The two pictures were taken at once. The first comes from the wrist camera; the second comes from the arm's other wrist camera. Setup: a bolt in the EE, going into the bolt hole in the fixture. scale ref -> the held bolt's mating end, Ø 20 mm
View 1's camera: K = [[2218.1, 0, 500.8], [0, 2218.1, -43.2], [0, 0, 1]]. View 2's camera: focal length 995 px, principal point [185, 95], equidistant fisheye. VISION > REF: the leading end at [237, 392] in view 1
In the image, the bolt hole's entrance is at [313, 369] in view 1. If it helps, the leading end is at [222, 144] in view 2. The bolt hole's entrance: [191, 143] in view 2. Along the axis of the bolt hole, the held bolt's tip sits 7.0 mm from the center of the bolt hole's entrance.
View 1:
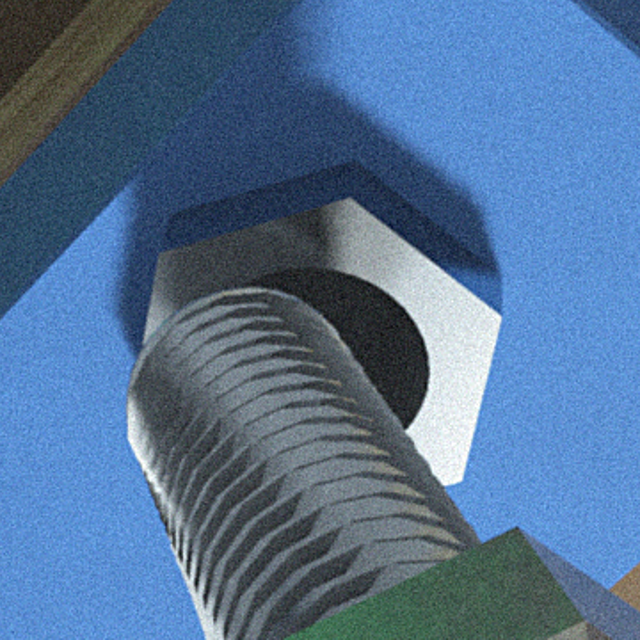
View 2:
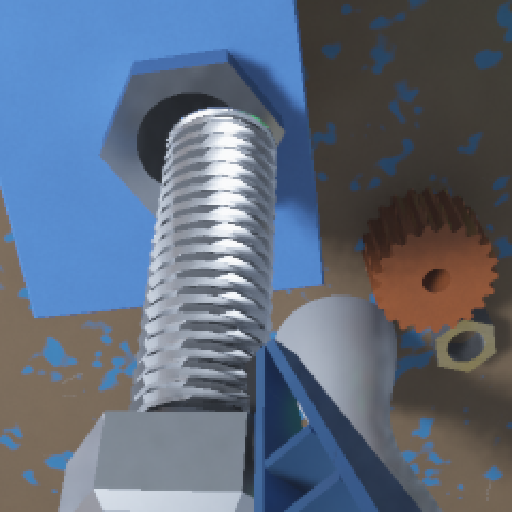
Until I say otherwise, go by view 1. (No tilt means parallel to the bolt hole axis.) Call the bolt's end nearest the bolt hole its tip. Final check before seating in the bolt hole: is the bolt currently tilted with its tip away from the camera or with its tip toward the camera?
It is tilted with its tip 13° away from the camera.
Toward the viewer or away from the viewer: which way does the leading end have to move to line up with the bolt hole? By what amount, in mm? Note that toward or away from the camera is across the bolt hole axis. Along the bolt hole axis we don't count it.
away, 1.1 mm
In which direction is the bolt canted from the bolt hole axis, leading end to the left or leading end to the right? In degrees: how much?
left, 16 deg
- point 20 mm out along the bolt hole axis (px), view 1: [293, 506]
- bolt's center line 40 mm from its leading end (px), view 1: [358, 620]
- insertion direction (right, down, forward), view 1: [0.00, -0.37, 0.93]
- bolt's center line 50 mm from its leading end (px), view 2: [200, 387]
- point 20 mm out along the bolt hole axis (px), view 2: [191, 193]
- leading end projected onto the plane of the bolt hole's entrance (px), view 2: [221, 128]
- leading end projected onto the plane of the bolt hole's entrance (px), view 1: [246, 347]
